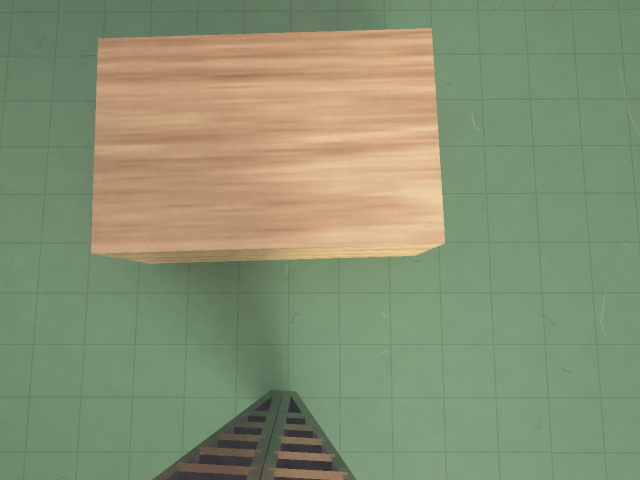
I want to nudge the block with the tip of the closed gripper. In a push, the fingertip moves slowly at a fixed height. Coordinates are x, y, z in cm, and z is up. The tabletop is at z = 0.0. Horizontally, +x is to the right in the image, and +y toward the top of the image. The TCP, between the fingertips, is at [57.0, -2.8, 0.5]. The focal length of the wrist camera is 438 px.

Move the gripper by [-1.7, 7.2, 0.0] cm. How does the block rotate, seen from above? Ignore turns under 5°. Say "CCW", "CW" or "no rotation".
CW
